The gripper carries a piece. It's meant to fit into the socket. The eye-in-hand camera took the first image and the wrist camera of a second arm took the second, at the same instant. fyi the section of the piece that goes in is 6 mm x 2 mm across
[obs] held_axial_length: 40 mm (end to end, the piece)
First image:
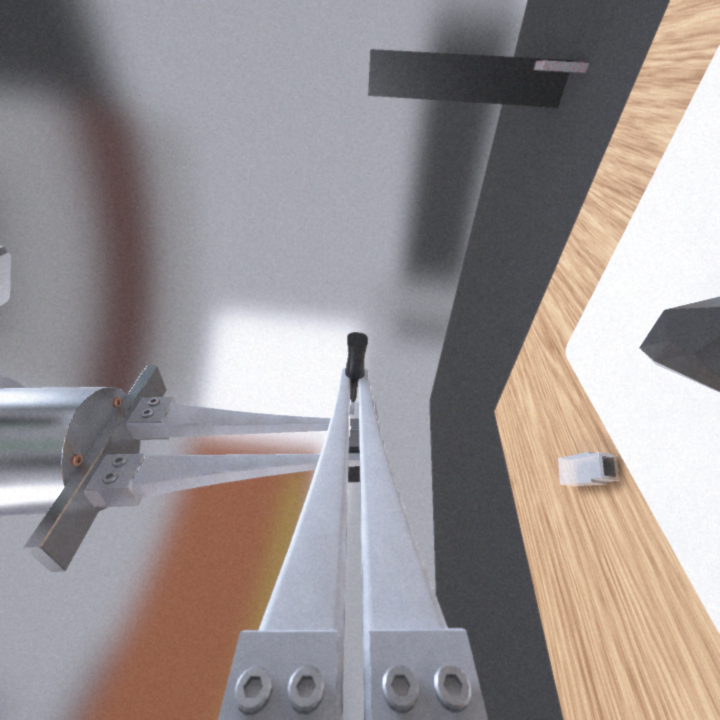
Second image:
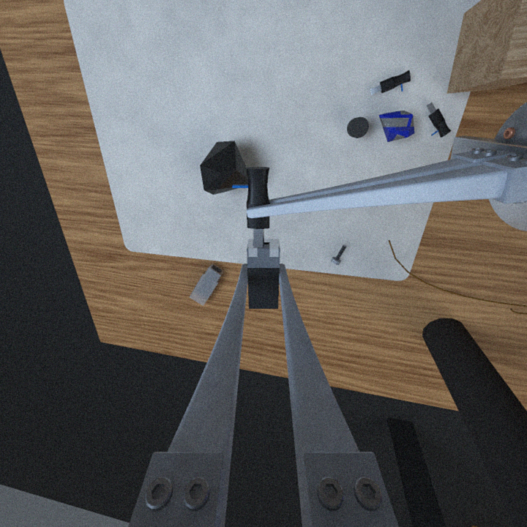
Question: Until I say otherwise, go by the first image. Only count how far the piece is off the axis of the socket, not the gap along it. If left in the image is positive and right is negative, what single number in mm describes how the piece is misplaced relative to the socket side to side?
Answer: +5.5 mm
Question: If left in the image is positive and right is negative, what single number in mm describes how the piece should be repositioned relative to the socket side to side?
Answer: -5.5 mm
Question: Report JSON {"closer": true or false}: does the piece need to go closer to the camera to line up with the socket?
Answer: {"closer": true}
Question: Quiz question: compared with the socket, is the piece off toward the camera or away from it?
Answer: Away from it
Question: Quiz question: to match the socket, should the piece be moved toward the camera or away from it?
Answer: Toward it
